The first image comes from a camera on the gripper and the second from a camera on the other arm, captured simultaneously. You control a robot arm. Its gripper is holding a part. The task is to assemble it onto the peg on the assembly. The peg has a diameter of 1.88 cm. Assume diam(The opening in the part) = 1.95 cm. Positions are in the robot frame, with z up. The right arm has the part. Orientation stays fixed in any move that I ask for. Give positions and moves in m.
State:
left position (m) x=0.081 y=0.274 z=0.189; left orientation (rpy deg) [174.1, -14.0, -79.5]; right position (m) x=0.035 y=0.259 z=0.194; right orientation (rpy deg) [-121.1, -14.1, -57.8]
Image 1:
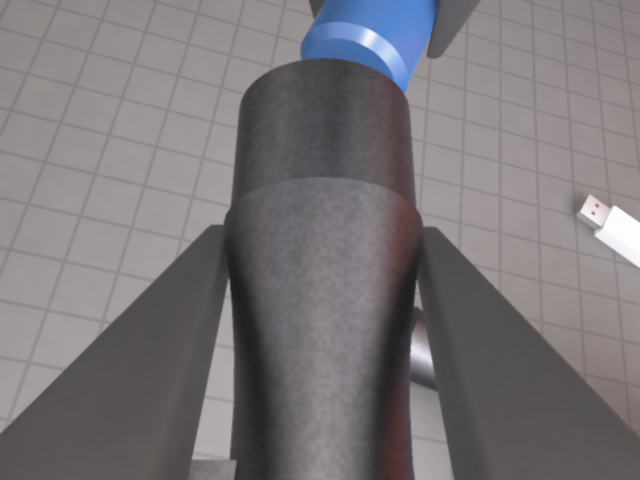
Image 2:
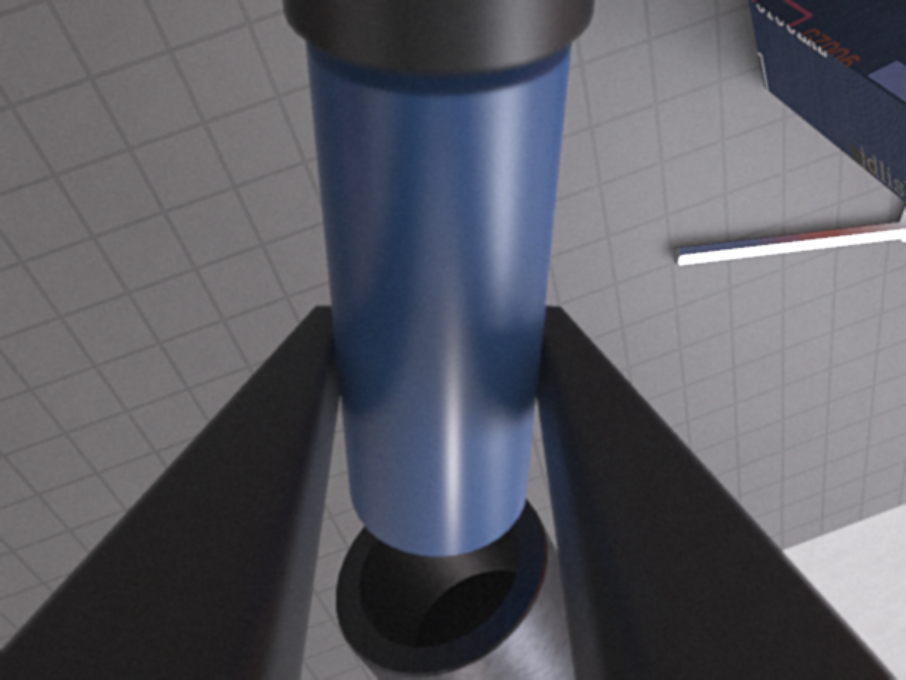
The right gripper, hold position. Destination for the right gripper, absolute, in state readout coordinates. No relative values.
x=0.035 y=0.259 z=0.194
